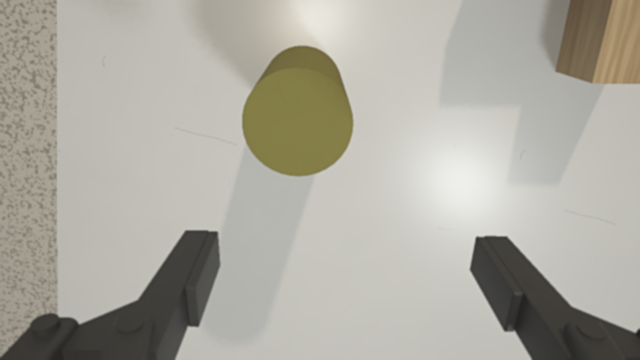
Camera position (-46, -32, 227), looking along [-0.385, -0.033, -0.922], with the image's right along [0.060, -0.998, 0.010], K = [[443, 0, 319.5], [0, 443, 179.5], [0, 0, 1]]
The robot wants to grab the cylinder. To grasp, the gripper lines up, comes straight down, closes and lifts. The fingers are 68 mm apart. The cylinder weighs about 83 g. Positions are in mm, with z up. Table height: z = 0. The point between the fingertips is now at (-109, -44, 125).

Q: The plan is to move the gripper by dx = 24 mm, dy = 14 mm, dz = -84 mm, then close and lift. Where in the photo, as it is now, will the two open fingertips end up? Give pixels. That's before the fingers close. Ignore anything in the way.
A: (224, 92) and (385, 96)

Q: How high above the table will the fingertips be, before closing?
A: 41 mm

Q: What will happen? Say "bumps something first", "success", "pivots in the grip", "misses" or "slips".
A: success
